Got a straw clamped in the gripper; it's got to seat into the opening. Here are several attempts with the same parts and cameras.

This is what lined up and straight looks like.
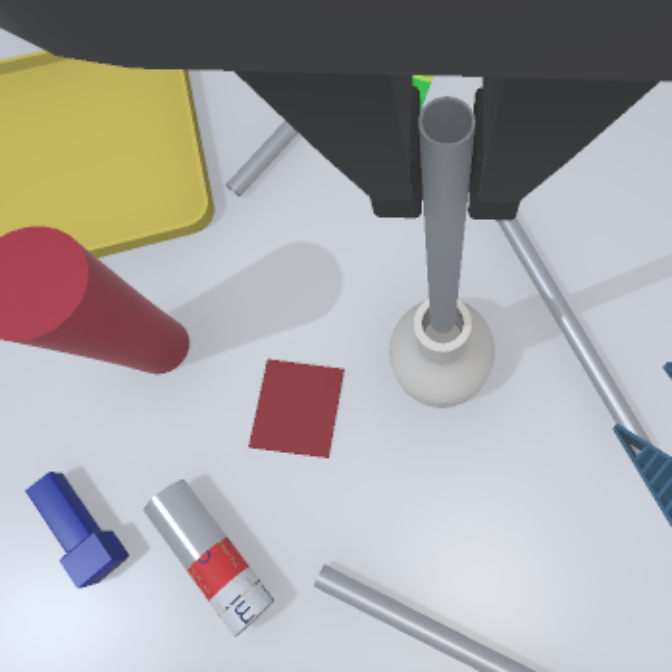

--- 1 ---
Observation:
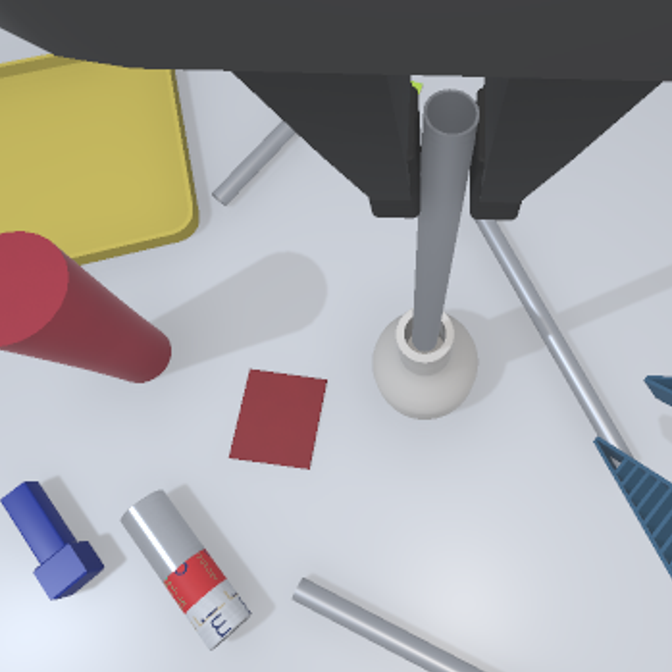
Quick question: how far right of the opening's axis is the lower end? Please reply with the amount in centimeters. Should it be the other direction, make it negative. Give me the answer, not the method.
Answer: -0.01

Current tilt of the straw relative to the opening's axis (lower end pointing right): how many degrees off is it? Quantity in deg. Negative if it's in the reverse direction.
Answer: -2

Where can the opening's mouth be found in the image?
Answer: [425, 333]

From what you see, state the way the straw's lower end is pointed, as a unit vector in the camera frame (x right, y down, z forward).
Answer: [-0.07, 0.37, 0.93]

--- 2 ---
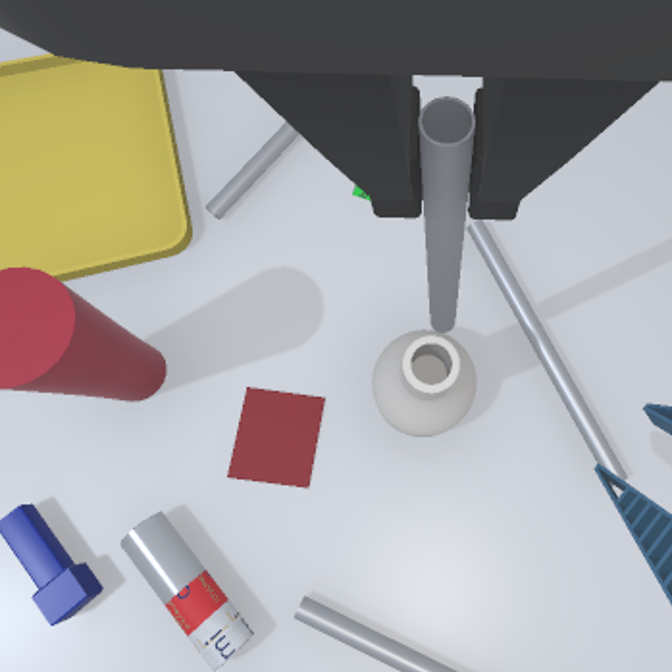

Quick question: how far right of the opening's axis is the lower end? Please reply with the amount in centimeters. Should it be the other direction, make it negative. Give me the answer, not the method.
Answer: +0.37

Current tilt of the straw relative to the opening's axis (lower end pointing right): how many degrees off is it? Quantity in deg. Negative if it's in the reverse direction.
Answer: +4

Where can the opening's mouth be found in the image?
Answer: [431, 363]

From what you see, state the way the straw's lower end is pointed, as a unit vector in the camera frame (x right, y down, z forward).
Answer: [-0.02, 0.31, 0.95]

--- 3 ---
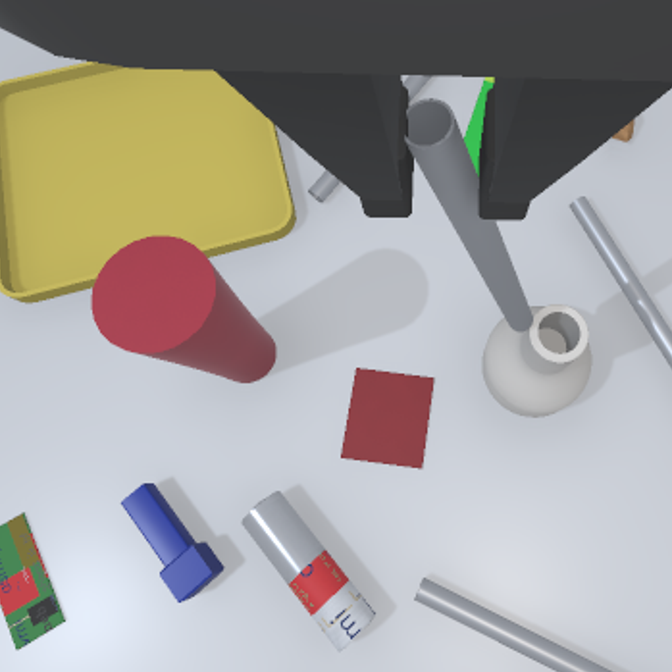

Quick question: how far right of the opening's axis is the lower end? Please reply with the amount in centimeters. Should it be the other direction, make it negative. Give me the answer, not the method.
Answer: -1.54

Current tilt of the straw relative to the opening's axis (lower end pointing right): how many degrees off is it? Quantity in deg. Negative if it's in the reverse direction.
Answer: +13

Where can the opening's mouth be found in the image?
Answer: [559, 332]

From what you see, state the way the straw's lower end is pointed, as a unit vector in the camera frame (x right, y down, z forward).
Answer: [0.20, 0.31, 0.93]

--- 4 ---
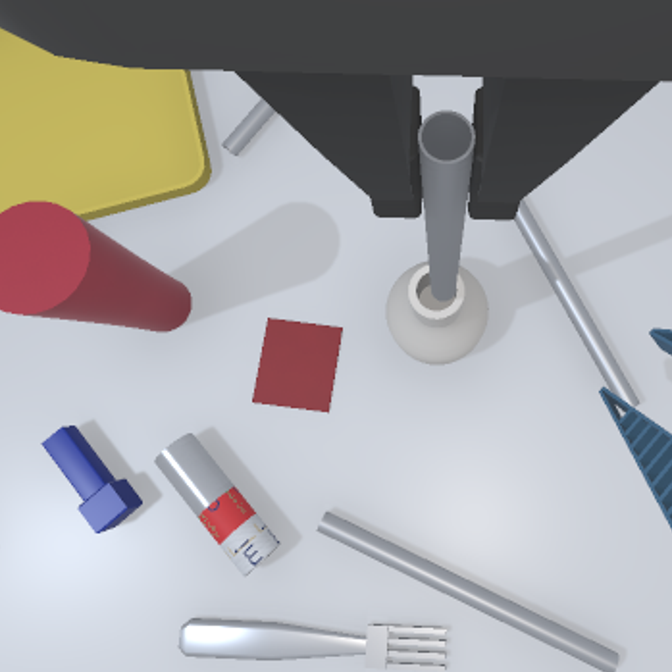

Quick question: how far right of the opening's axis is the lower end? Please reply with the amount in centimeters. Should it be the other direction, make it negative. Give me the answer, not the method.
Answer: +0.28

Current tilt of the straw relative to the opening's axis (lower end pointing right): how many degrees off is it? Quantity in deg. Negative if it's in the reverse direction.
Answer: 0

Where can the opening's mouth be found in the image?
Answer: [436, 290]

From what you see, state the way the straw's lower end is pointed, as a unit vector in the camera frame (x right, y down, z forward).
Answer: [-0.02, 0.22, 0.98]

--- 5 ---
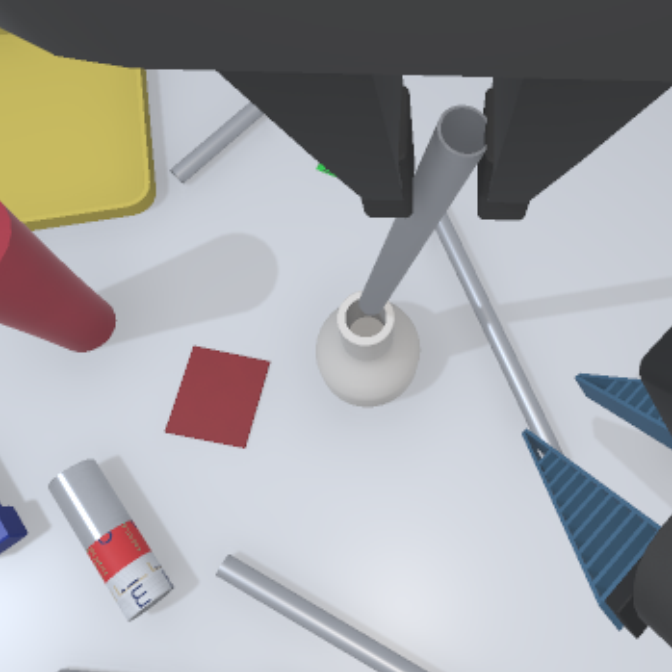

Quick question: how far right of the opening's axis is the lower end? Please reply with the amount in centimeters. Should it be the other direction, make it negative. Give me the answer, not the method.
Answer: +0.26

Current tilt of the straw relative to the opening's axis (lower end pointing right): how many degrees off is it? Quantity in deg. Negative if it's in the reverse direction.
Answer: -6

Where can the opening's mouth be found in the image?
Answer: [365, 317]

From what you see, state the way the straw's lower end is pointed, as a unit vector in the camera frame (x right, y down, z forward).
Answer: [-0.22, 0.26, 0.94]

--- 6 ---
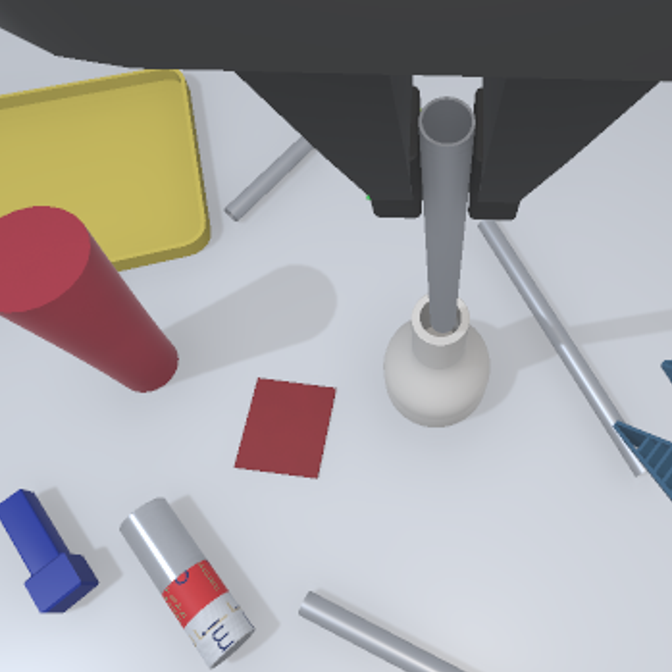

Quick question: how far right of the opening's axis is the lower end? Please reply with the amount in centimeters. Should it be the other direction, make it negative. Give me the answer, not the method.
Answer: +0.10

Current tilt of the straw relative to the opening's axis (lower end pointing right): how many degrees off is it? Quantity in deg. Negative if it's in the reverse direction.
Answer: +1

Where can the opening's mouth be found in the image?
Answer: [440, 317]

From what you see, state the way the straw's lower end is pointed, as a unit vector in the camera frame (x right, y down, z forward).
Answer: [-0.02, 0.31, 0.95]
